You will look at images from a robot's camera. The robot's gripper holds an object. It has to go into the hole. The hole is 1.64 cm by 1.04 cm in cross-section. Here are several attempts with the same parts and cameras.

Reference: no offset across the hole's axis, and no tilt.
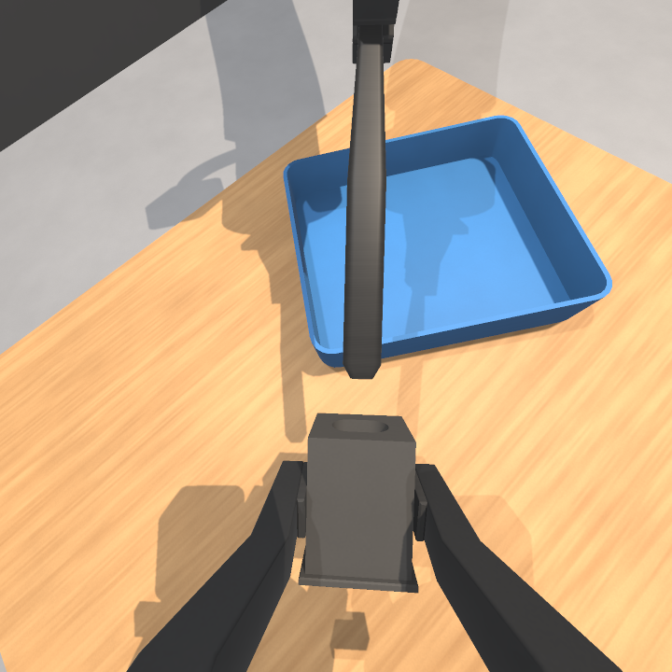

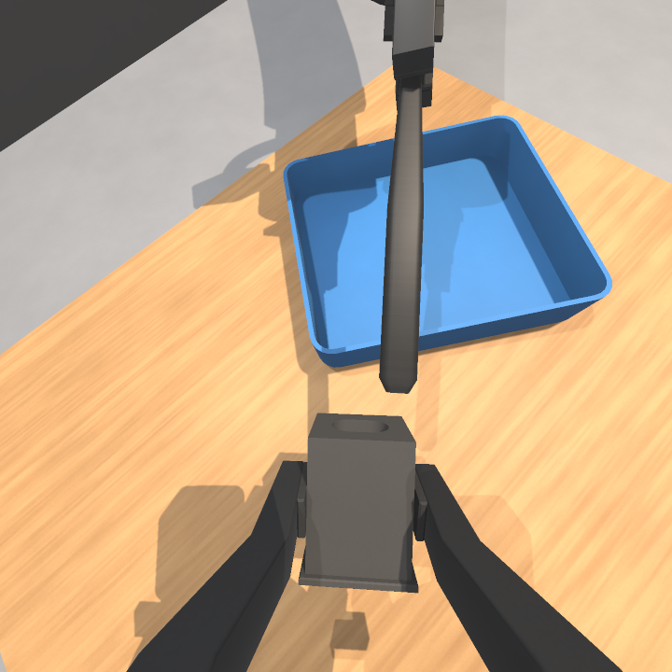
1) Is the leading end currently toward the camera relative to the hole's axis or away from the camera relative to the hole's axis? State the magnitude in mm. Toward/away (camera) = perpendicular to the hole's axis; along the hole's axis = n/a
2.3 mm away

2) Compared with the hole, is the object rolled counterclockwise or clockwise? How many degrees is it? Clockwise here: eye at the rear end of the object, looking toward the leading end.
0°

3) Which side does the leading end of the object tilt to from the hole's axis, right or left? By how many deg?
1° left

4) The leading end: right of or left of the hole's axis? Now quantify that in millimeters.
10.4 mm right

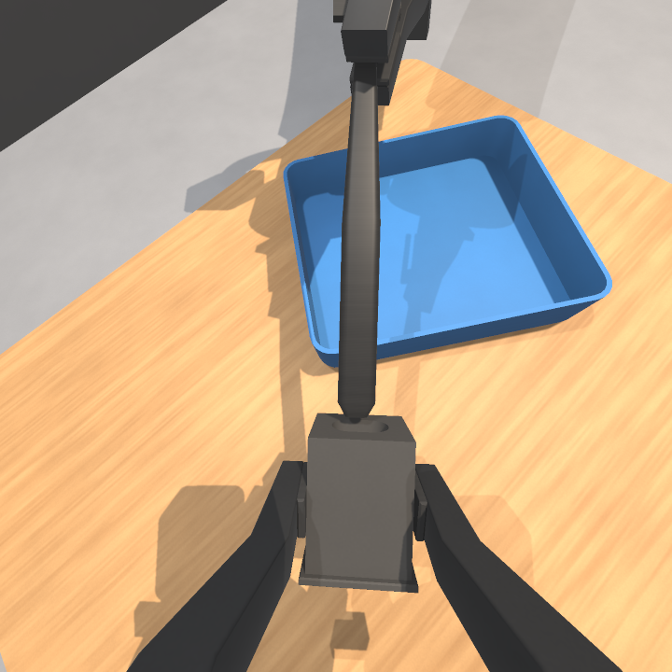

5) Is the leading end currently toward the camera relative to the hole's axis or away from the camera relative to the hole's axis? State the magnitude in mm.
0.9 mm away

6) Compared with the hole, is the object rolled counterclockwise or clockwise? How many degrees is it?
0°

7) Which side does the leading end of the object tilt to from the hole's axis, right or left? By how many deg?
0°

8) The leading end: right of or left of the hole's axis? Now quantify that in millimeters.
1.3 mm left
